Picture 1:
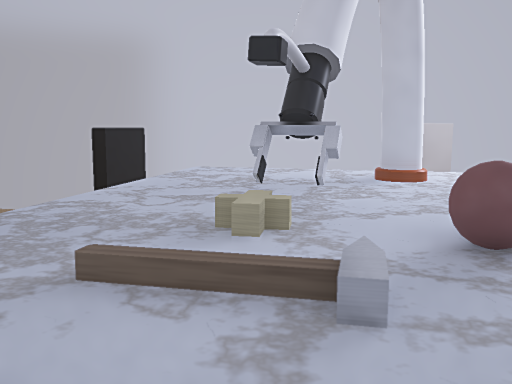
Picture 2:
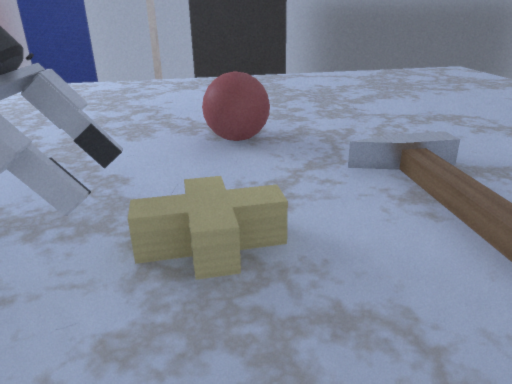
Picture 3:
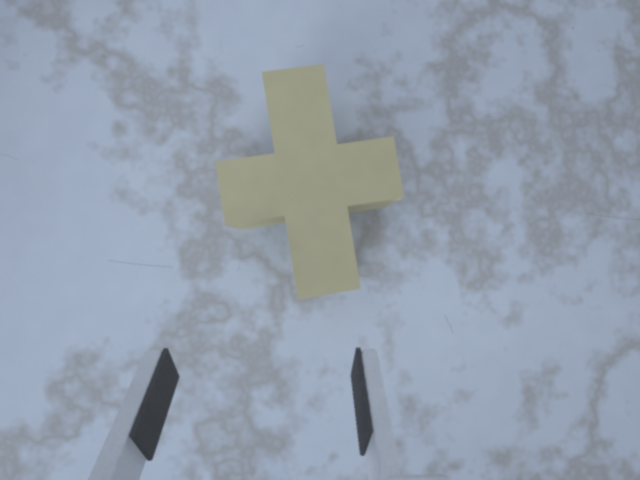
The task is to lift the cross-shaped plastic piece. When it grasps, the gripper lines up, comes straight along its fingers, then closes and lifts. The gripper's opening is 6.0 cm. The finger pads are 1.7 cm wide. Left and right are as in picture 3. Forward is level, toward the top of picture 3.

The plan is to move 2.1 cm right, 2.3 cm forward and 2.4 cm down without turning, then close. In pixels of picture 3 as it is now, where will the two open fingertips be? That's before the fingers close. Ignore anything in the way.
(250, 285) and (392, 286)

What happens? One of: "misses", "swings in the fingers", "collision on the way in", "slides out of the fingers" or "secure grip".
secure grip

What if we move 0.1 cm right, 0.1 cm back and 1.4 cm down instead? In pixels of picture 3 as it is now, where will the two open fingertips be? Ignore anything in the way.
(193, 351) and (350, 350)
